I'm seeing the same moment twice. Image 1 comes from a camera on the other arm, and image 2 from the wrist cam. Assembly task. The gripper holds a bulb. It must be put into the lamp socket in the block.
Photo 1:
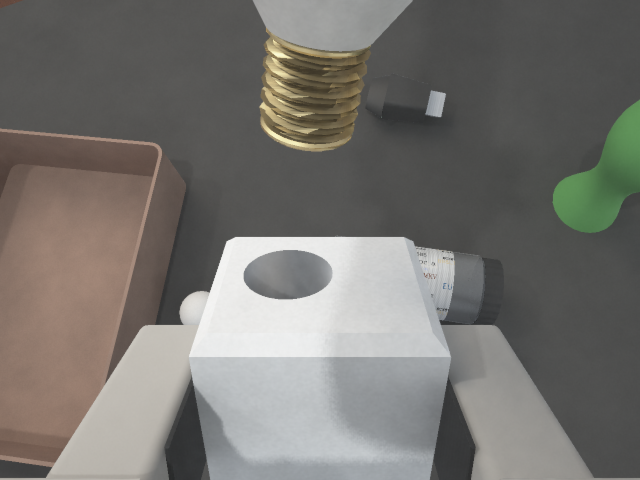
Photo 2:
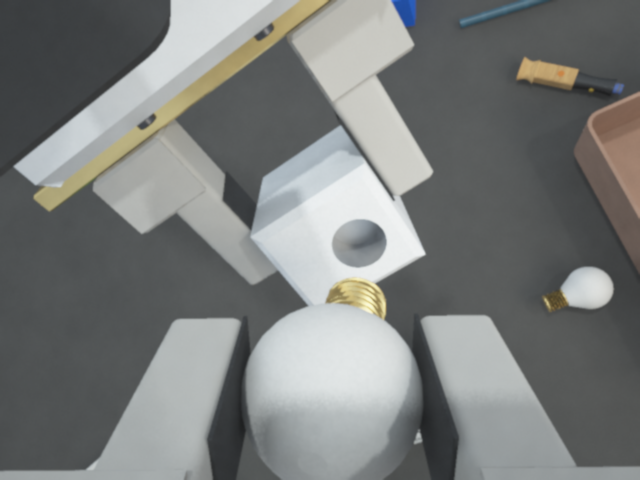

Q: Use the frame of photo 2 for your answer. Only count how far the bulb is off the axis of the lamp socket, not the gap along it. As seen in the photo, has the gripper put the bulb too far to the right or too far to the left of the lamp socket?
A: It has put it too far to the left.
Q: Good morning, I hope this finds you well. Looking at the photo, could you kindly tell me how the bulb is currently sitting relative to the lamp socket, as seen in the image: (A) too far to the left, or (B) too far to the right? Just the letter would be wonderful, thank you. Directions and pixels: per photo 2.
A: A
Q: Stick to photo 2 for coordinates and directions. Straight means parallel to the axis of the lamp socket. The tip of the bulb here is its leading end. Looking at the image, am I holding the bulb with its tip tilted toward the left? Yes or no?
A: No
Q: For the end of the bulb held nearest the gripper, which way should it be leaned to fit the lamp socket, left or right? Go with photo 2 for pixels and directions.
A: right
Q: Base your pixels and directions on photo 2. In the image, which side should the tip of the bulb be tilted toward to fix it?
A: Left
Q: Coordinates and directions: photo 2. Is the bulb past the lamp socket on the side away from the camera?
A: Yes
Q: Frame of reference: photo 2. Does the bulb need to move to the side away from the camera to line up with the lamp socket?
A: No
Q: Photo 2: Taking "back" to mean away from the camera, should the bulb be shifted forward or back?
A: forward
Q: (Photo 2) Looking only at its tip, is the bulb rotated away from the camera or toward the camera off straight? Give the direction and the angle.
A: Away from the camera, 7°
